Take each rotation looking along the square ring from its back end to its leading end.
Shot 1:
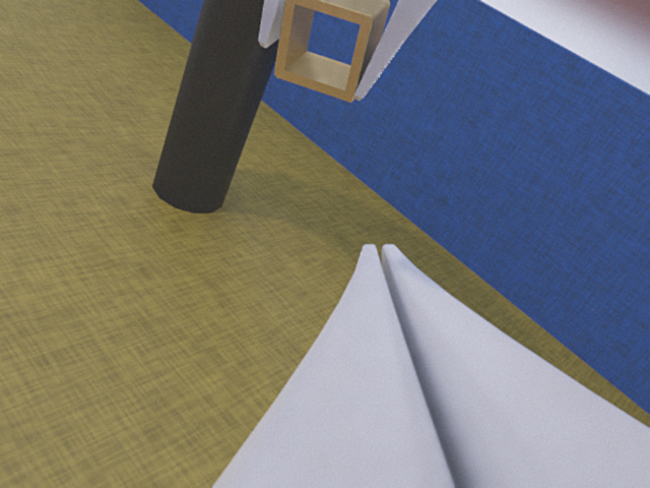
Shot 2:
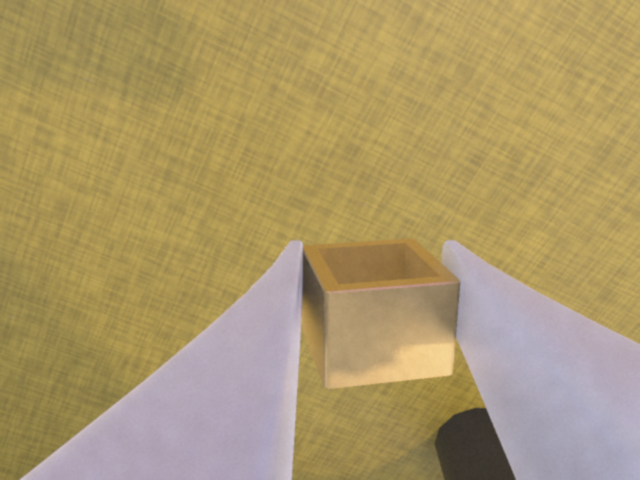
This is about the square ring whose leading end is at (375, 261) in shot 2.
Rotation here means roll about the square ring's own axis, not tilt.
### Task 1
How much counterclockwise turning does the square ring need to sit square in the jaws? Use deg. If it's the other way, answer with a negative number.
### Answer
+11
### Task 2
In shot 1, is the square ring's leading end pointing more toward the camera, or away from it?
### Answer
Toward
